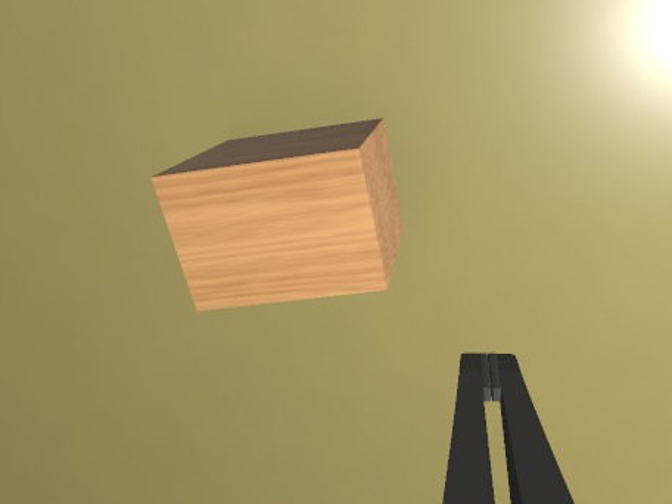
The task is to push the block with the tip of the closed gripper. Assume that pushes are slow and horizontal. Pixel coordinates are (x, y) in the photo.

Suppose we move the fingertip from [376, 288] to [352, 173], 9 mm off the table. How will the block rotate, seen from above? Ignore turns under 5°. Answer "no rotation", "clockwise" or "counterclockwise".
counterclockwise
